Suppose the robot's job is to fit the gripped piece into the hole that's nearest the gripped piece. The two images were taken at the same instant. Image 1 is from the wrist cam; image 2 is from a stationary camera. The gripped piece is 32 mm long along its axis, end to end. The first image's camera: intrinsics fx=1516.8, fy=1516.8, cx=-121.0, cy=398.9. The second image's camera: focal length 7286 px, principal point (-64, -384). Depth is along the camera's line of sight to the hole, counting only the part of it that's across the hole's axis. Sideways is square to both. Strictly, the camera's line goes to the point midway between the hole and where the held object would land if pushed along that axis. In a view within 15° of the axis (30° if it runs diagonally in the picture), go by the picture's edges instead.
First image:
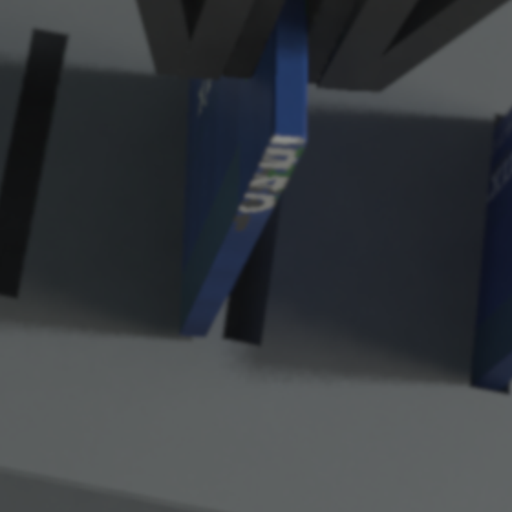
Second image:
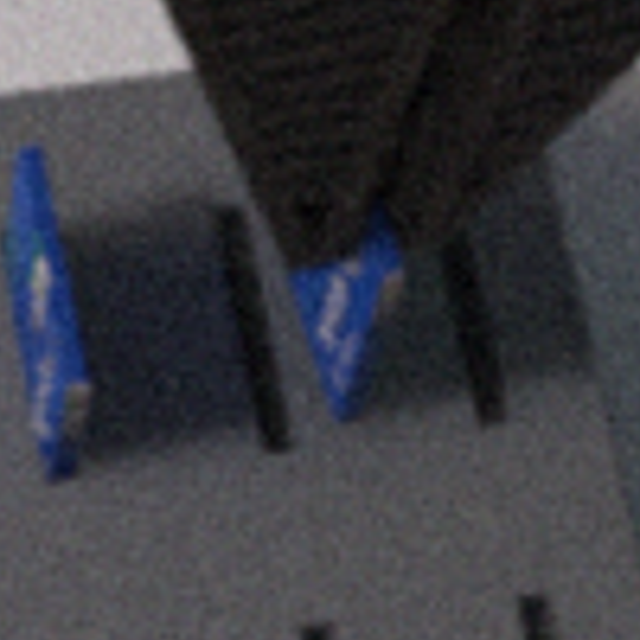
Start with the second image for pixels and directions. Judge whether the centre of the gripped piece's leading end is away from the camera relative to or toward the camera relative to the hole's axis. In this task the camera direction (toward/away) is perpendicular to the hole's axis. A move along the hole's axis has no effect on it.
Away
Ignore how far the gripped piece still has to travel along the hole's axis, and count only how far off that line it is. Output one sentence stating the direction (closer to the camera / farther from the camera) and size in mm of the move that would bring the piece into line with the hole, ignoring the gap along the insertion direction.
Move it 3.2 mm closer to the camera.
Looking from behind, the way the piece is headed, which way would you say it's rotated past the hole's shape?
Counterclockwise.
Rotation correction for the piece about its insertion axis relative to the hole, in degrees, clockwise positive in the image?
+6
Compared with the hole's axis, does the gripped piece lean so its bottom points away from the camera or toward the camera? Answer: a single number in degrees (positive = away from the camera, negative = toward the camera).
1
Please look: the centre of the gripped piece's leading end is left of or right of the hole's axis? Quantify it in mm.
Right, 4.4 mm
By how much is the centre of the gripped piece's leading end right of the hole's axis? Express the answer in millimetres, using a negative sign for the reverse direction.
4.4
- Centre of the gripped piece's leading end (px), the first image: (196, 203)
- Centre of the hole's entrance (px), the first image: (261, 204)
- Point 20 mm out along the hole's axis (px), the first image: (330, 81)
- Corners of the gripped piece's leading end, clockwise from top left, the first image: (188, 76), (213, 78), (205, 338), (178, 336)
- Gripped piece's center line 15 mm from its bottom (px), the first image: (234, 110)
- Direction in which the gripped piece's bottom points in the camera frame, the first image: [0.01, 0.33, 0.94]
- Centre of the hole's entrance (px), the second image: (253, 328)
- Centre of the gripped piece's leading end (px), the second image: (308, 306)
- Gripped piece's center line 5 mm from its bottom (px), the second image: (315, 283)
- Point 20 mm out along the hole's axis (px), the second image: (274, 231)
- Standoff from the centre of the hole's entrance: 0.4 mm
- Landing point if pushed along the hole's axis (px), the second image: (308, 308)
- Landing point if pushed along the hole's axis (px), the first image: (195, 205)
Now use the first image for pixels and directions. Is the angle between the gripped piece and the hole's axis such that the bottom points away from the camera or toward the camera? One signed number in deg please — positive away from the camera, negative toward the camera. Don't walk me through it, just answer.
-1
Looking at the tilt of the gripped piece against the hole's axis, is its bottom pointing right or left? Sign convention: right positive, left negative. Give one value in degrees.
1
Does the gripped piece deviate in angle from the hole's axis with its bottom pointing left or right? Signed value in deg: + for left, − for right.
-1
